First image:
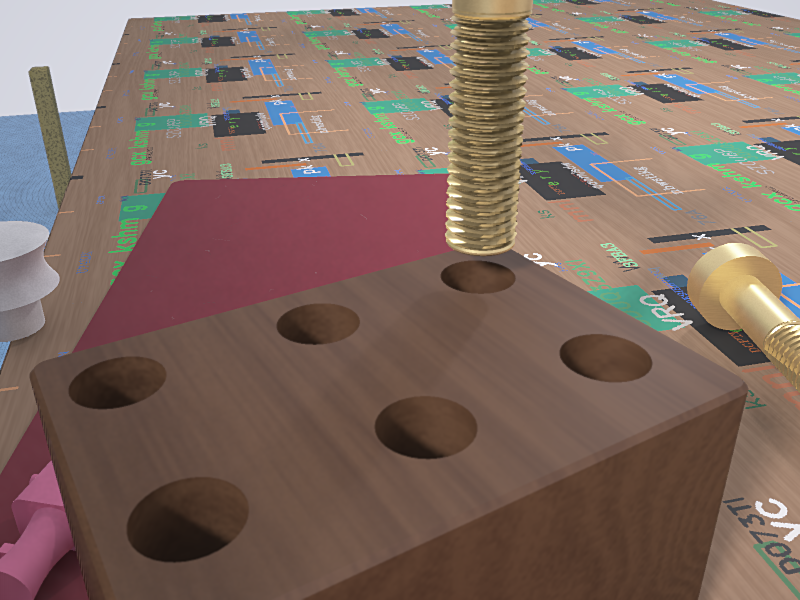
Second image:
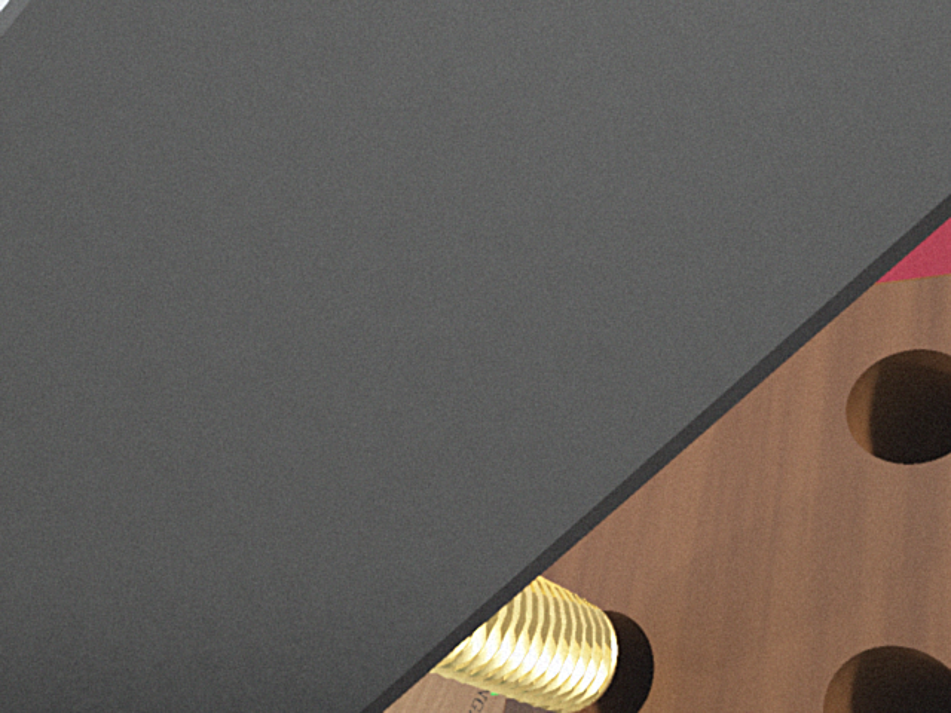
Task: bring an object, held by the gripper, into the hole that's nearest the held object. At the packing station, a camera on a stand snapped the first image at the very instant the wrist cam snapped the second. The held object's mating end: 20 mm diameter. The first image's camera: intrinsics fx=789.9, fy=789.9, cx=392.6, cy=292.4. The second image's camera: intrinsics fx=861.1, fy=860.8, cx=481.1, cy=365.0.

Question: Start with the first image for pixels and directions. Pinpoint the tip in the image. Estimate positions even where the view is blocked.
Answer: (480, 242)
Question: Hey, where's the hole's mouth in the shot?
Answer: (477, 276)
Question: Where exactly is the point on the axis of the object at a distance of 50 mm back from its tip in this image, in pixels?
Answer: (489, 59)
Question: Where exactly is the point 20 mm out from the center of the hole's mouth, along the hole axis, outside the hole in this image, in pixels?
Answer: (480, 210)
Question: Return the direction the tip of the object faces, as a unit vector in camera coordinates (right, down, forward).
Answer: [0.01, 0.89, 0.47]
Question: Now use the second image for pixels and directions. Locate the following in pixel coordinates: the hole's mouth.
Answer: (601, 669)
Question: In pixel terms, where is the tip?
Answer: (570, 655)
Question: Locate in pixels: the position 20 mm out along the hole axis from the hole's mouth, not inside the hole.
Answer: (541, 644)
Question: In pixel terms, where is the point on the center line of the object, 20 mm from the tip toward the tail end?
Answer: (504, 627)
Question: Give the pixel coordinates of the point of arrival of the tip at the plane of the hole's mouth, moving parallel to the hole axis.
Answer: (601, 668)
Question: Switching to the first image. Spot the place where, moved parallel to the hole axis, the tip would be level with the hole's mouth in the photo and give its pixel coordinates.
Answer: (478, 276)
